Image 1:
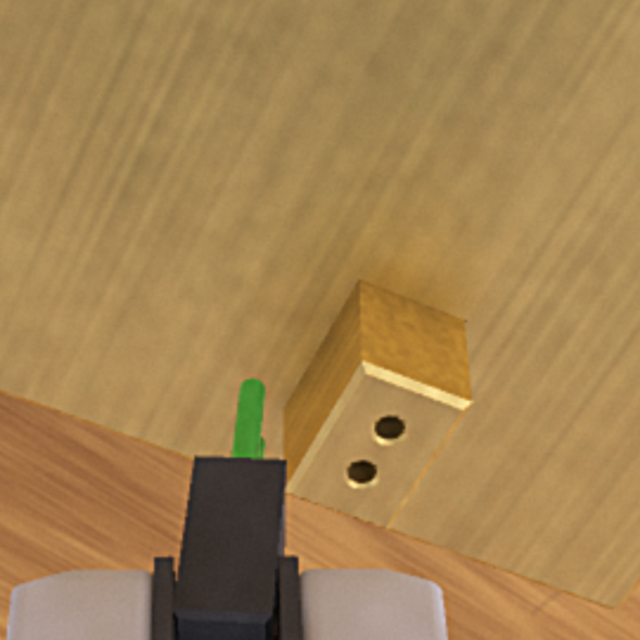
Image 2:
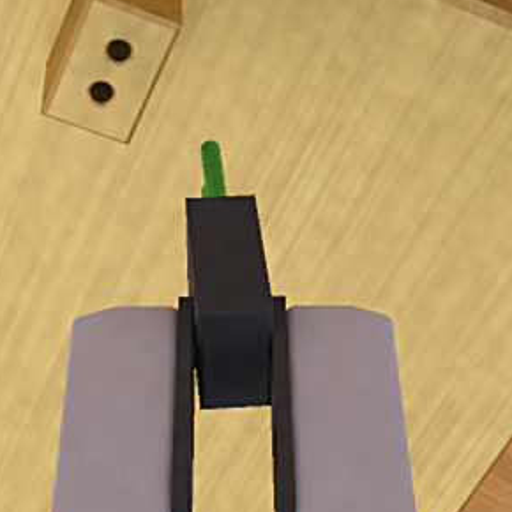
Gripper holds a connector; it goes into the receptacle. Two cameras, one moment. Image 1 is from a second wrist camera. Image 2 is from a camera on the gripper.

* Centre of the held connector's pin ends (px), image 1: [252, 416]
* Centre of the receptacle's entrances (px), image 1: [375, 452]
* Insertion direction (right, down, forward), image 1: [0.03, -0.70, 0.71]
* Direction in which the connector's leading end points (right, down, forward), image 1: [0.08, -0.66, 0.74]
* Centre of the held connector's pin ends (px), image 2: [210, 169]
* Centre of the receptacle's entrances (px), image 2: [110, 73]
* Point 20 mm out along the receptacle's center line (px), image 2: [101, 230]
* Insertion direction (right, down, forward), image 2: [-0.03, -0.62, 0.79]
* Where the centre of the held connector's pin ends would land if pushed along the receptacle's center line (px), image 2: [209, 140]
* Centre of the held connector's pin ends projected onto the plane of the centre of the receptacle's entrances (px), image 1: [253, 370]
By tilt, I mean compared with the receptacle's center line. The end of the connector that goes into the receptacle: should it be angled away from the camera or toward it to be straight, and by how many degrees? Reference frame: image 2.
Away from the camera, 3°
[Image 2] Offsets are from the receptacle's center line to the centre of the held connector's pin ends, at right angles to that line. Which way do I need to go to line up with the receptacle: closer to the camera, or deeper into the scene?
Closer to the camera.
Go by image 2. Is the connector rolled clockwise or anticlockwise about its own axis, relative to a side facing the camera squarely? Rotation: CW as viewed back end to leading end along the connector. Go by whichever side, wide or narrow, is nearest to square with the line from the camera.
Clockwise
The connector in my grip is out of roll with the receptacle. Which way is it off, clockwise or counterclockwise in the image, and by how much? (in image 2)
Counterclockwise, by 24°.
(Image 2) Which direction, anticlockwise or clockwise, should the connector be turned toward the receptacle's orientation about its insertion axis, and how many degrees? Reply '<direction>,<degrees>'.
clockwise,24
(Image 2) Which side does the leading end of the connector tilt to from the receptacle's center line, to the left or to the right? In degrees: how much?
Left, 3°
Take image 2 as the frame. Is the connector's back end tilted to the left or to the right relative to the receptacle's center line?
Right
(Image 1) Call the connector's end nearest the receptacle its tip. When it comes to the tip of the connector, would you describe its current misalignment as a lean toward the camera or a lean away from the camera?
Away
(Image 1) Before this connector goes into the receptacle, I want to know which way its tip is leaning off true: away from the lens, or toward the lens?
Away from the lens
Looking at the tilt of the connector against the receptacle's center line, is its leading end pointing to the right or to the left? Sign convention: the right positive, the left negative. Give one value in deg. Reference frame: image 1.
+3
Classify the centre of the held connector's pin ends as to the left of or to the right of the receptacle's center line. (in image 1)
Left
